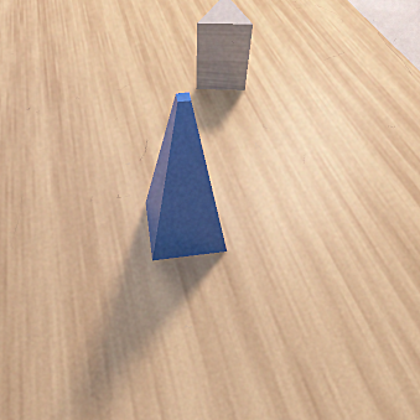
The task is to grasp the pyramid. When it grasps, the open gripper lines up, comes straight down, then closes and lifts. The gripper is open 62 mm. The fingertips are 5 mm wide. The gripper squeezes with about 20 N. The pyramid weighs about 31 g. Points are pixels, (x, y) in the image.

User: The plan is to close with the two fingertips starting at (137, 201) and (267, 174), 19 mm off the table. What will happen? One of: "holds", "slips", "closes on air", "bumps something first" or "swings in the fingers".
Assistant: holds
